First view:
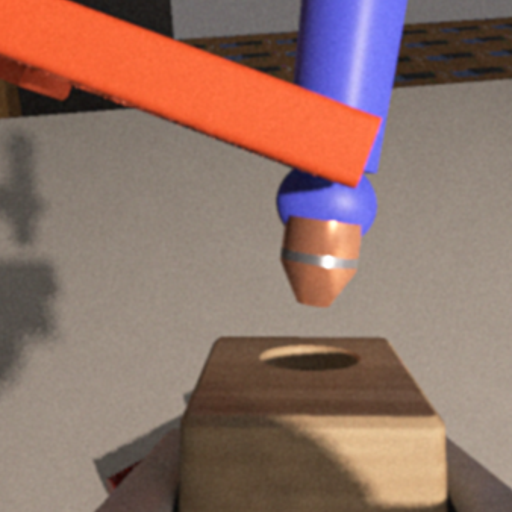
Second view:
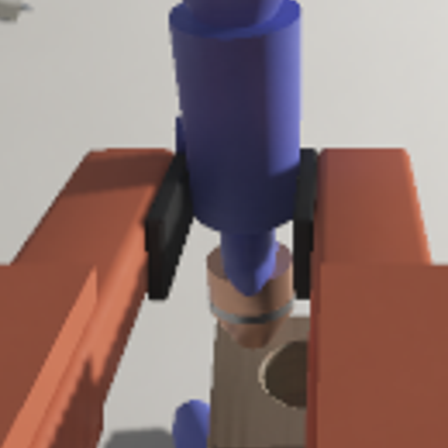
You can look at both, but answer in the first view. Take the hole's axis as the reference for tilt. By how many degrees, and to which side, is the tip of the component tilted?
7.9° to the left
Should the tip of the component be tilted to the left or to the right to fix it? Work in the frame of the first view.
The tip should be tilted to the right.
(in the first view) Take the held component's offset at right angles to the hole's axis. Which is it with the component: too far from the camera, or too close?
Too far from the camera, 7.3 mm.
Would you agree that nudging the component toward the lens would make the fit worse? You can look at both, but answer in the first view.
No
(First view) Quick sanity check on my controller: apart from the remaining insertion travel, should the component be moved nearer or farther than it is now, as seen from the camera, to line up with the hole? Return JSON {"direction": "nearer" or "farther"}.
{"direction": "nearer"}
